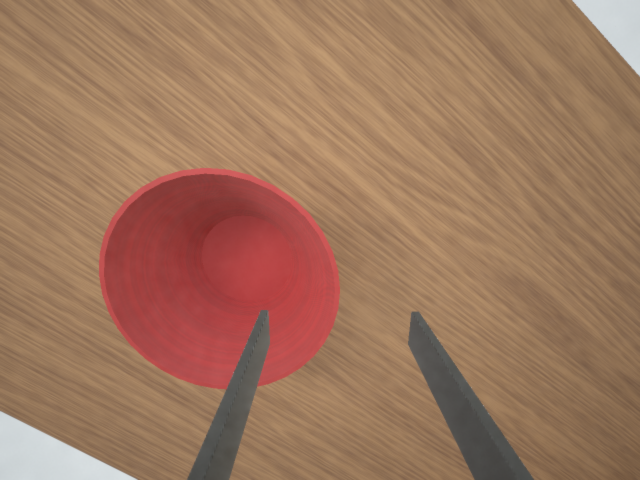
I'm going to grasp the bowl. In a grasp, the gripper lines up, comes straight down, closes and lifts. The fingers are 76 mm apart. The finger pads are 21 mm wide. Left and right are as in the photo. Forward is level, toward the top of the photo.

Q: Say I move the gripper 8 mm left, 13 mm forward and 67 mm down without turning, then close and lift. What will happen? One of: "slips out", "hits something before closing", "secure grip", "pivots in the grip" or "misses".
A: pivots in the grip

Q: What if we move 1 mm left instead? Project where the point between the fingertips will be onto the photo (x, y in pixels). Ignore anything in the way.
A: [336, 327]

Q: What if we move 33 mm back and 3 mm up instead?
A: [338, 382]

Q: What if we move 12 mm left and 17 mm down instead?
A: [317, 311]

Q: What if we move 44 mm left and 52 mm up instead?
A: [224, 412]

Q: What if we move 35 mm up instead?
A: [344, 377]

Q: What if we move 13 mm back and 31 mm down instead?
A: [335, 318]

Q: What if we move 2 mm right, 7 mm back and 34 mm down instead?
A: [338, 308]

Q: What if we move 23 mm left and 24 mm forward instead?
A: [295, 286]
